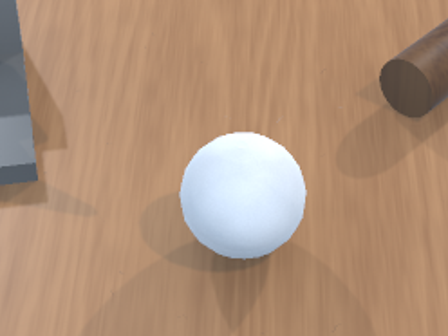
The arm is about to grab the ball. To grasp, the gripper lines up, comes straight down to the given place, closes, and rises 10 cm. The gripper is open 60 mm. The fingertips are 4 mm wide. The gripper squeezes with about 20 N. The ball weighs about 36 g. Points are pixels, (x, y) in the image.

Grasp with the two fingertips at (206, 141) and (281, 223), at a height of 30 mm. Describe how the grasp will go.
It's held firmly, and lifts cleanly.
